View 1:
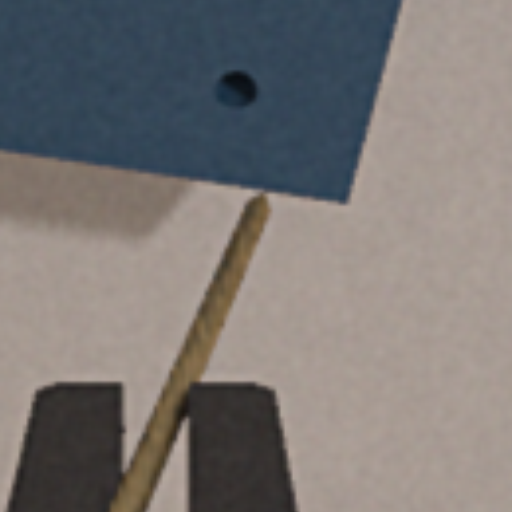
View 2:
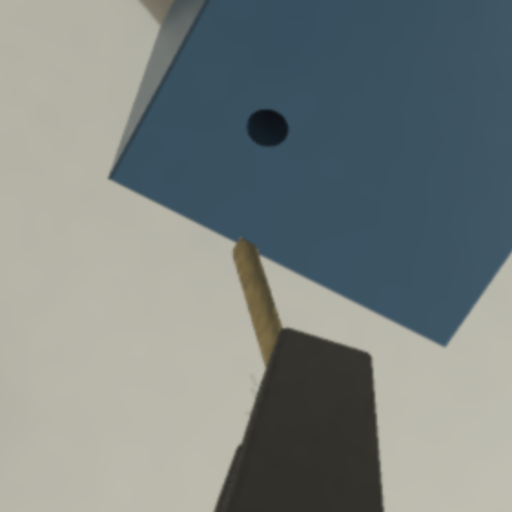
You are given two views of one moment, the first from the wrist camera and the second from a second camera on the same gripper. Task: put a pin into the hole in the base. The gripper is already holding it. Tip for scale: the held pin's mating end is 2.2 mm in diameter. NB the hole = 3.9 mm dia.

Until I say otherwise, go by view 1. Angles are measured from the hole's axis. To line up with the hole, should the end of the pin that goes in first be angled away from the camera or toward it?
toward
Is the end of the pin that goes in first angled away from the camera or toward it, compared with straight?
away
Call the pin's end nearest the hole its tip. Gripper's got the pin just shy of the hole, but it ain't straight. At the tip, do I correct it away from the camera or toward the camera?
Toward
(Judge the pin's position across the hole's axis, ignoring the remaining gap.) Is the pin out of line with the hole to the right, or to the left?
right
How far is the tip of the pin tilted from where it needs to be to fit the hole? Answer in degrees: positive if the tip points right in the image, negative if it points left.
+10.5°
